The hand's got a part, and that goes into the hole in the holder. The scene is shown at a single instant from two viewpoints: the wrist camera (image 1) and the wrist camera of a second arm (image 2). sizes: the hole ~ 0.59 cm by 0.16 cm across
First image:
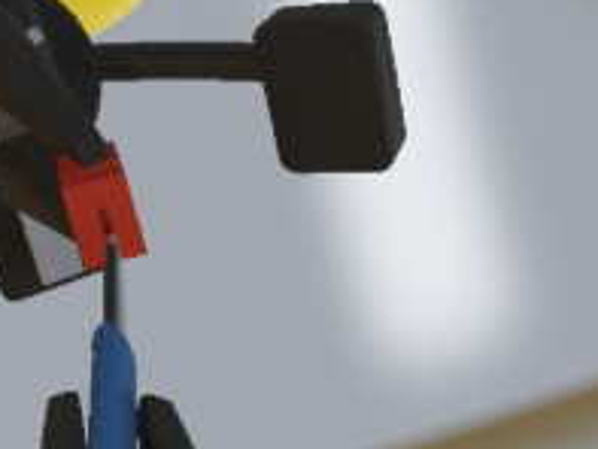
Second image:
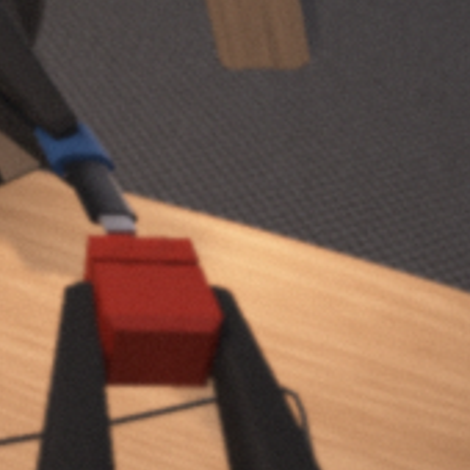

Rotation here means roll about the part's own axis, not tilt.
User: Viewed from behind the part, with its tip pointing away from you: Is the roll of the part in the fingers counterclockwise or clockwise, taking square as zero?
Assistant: Counterclockwise
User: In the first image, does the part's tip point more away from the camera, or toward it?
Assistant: Away
